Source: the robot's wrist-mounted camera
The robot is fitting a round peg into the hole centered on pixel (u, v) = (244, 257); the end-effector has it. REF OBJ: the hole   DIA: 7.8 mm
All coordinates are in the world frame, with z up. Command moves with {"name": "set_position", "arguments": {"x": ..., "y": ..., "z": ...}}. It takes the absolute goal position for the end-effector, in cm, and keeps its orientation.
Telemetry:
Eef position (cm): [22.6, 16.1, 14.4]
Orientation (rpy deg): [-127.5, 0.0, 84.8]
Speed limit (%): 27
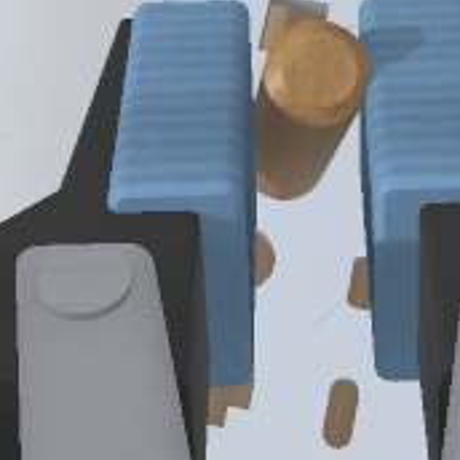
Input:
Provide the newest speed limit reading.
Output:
27%
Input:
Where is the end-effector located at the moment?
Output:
[22.6, 16.1, 14.4]
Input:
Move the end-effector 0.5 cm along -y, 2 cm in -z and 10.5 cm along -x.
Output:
{"name": "set_position", "arguments": {"x": 12.1, "y": 15.6, "z": 12.4}}
